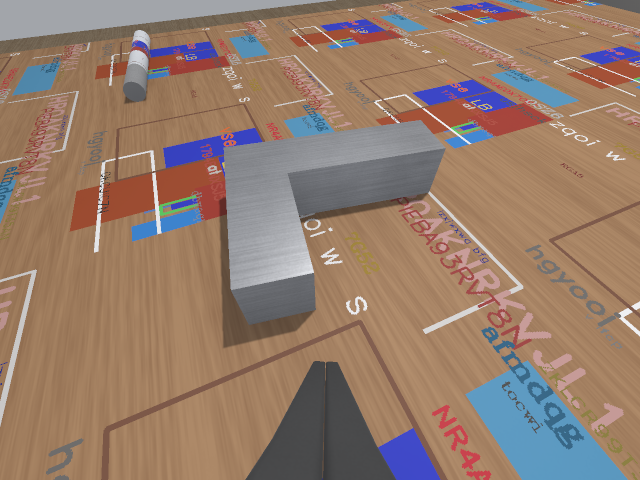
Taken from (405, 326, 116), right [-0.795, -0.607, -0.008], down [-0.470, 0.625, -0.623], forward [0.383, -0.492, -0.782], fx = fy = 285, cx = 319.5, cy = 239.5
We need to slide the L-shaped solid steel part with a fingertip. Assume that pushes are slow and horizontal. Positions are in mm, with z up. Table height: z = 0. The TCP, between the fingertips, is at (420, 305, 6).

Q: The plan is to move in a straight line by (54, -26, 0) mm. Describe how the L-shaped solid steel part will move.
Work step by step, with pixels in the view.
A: The push goes from (325, 376) to (267, 254).
In the view, it goes mostly up.
The center of mass is at (314, 192). Projected to the push's height, it's at (315, 204).
The push's line passes left of the center of mass.
Pushing up, left of the center of mass, turns it clockwise.
Answer: It slides, and turns clockwise by about 15° (seen from above).
